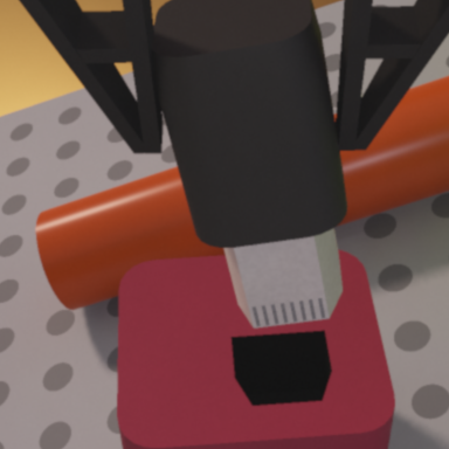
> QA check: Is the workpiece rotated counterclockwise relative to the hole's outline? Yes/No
No
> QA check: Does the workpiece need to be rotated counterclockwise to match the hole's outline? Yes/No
Yes
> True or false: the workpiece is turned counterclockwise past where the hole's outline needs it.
False
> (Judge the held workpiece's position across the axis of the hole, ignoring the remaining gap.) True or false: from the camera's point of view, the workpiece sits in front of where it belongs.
True
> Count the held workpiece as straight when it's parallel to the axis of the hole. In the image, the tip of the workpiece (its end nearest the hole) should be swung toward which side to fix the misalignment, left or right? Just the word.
left
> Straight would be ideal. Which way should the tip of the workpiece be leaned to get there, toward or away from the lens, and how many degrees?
Away from the lens, 7°
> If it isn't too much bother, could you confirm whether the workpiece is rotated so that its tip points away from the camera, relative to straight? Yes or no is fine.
No
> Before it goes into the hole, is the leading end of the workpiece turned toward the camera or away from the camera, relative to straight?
toward
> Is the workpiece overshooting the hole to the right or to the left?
right
